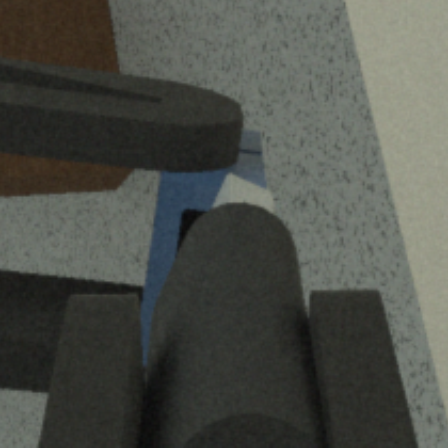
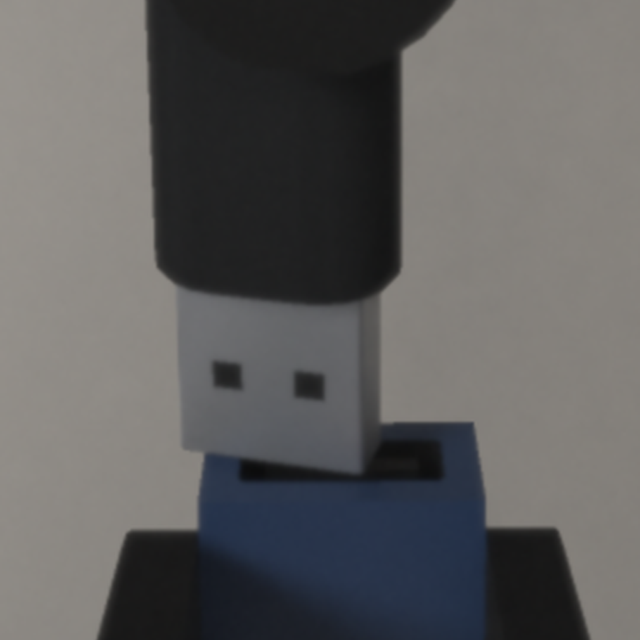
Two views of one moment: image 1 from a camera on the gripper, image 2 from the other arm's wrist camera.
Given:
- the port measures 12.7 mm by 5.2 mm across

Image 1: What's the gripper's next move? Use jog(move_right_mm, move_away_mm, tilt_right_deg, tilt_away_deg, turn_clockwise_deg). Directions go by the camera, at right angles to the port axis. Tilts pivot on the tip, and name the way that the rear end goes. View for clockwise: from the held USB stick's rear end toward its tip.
jog(-2.0, 3.6, 0, 0, -16)
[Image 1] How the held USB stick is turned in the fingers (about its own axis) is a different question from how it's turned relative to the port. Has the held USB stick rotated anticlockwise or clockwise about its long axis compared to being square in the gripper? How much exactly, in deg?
clockwise, 25.6 deg
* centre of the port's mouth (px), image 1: x=200, y=279
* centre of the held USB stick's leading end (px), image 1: x=223, y=241
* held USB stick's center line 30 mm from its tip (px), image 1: x=225, y=376
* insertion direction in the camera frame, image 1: [0.00, -0.06, 1.00]
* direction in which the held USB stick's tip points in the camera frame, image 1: [0.00, -0.06, 1.00]
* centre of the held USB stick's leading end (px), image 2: x=281, y=447
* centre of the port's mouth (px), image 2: x=341, y=460
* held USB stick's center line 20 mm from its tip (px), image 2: x=275, y=147
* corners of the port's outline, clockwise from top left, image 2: x=241, y=440, x=440, y=439, x=445, y=481, x=237, y=482
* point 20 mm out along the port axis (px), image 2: x=339, y=157
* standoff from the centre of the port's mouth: 0 mm
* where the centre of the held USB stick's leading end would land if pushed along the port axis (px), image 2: x=281, y=449
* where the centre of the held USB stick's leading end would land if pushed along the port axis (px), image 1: x=223, y=241
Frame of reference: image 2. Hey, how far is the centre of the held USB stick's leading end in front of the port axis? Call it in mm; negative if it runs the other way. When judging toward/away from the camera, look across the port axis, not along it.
-2
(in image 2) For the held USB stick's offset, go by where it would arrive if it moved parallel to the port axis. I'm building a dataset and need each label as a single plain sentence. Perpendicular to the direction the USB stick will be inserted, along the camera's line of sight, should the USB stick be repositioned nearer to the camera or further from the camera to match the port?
It should be repositioned nearer to the camera.
